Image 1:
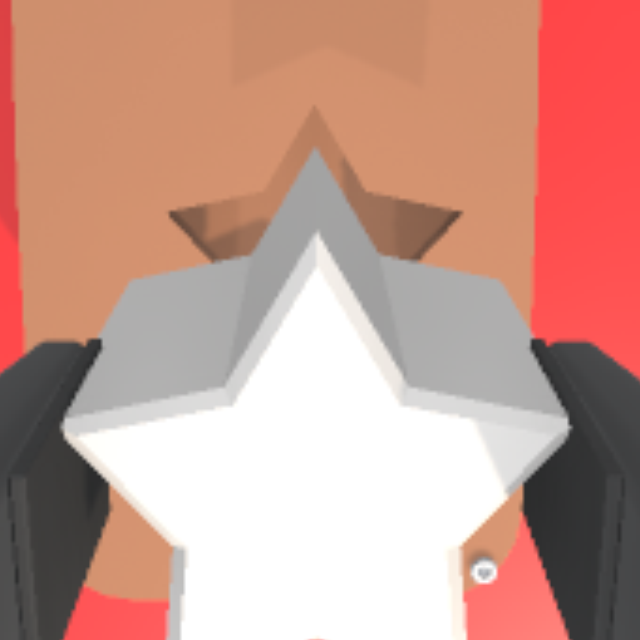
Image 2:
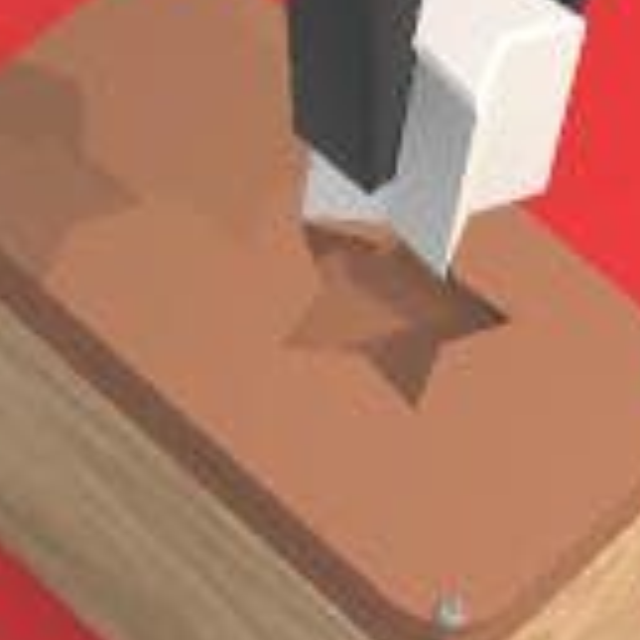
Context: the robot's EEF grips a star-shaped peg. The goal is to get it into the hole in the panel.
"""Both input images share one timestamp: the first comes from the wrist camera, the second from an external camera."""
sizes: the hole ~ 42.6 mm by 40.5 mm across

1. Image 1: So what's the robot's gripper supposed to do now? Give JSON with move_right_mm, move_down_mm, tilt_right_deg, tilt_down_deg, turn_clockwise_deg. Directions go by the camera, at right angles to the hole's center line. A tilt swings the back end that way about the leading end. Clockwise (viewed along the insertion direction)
{"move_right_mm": -0.1, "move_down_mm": 0.0, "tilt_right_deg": 0, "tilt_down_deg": 0, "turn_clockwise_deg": 0}
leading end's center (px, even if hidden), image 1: (315, 335)
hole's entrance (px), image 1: (314, 259)
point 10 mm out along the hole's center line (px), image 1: (314, 275)
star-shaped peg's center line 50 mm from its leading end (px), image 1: (316, 510)
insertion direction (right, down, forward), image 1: [0.00, -0.19, 0.98]
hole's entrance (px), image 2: (390, 300)
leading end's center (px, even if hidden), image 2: (415, 173)
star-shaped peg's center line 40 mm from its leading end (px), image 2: (442, 33)
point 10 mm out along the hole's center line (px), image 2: (396, 269)
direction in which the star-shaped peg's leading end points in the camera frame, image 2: [-0.09, 0.57, 0.81]
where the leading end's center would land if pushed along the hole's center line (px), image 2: (391, 299)
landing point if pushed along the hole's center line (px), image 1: (315, 259)
